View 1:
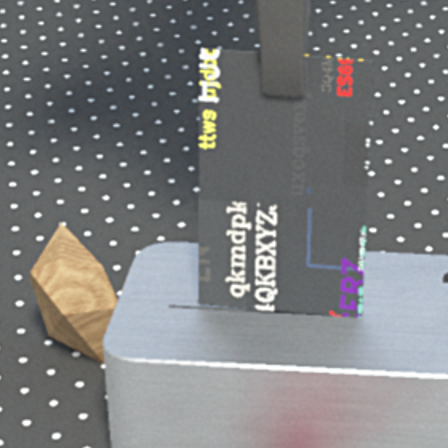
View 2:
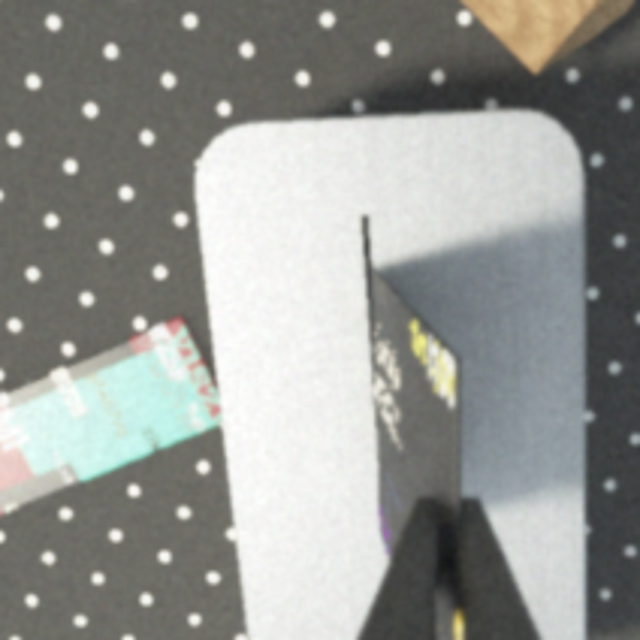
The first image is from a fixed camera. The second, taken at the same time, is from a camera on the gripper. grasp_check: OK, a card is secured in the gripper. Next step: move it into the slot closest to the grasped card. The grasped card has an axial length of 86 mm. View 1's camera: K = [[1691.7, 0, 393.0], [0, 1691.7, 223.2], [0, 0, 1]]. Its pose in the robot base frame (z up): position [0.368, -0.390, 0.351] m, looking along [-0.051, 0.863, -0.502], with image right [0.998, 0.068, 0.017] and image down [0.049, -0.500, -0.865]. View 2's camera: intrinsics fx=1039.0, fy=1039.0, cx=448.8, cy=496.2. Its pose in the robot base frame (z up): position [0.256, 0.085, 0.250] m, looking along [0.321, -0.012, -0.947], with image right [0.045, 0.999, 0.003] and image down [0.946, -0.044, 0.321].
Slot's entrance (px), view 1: (251, 310)
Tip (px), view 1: (279, 310)
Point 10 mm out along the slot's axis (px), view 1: (250, 284)
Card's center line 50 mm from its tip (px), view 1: (283, 165)
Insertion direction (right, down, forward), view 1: [-0.02, 0.86, 0.50]
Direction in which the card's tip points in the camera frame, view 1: [-0.05, 0.94, 0.34]
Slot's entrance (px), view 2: (374, 358)
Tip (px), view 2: (377, 405)
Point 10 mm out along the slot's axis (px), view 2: (371, 369)
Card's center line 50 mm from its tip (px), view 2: (414, 485)
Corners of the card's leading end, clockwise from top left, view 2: (371, 275), (376, 274), (382, 526), (378, 526)
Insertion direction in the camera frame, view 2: [0.00, -0.32, 0.95]
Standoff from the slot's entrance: 0.05 cm
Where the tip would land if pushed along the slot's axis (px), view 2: (377, 405)
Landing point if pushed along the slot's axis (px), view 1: (279, 312)

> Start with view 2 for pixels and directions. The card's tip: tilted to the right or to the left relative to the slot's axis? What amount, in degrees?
Left, 10°

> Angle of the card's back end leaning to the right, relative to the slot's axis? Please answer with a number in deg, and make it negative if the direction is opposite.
10

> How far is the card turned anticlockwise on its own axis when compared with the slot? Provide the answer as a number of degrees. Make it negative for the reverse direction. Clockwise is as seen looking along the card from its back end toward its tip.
-2

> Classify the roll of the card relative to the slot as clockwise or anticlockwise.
Clockwise

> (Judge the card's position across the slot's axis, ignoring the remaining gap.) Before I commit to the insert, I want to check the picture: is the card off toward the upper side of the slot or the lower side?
It's off toward the lower side in the picture.

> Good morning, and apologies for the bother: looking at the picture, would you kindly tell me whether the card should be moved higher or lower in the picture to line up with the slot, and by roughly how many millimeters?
Higher, by 9.4 mm

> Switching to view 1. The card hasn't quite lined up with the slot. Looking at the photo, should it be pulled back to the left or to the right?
It should be pulled back to the left.

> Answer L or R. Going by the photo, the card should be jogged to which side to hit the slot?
L
